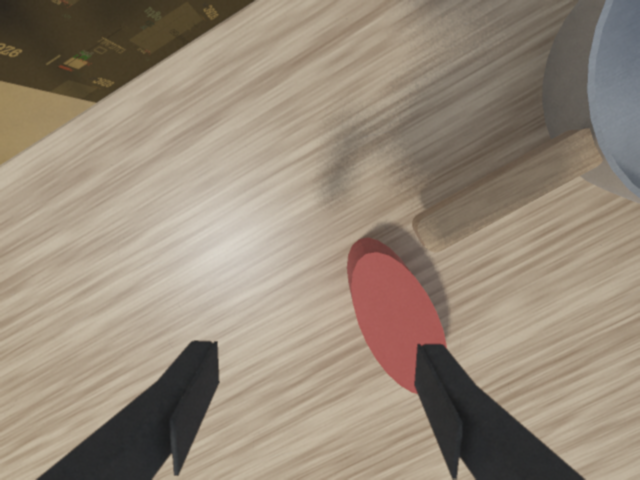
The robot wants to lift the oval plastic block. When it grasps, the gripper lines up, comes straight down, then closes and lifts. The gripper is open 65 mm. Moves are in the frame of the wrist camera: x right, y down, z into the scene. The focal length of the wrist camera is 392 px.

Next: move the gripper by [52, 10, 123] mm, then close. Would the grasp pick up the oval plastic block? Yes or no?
Yes

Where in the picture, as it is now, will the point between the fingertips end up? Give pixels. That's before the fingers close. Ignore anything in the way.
[398, 318]

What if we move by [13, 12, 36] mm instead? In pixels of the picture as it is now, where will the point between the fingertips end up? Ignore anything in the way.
[349, 365]

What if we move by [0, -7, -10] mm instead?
[316, 350]

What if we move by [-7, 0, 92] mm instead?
[306, 312]

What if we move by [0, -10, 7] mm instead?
[317, 326]
